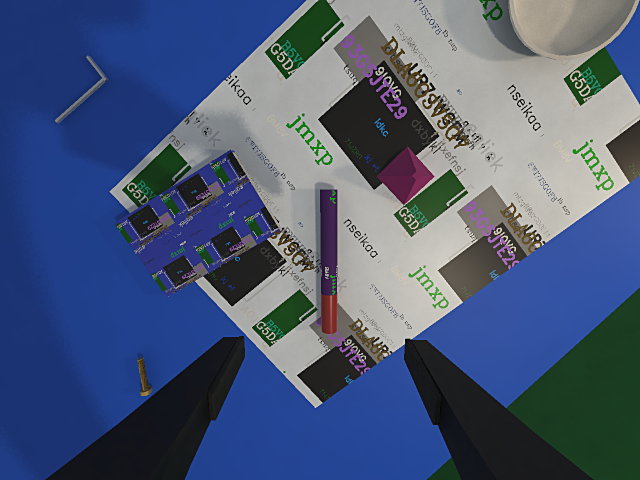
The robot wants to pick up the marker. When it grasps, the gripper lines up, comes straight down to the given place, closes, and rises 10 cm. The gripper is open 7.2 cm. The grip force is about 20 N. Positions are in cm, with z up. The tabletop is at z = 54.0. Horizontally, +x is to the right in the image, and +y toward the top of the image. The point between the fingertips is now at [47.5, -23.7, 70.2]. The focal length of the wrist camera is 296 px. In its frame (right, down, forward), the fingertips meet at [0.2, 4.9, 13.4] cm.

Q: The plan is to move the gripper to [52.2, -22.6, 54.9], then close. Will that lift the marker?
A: No

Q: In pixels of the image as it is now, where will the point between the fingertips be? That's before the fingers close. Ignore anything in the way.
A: [374, 248]
